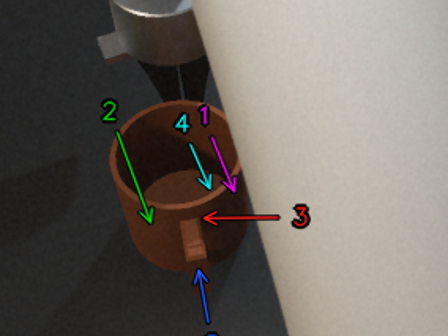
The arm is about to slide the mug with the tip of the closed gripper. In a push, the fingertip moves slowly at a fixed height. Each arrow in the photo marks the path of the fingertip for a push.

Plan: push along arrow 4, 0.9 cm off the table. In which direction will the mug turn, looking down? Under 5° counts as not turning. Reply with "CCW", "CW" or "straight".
CW
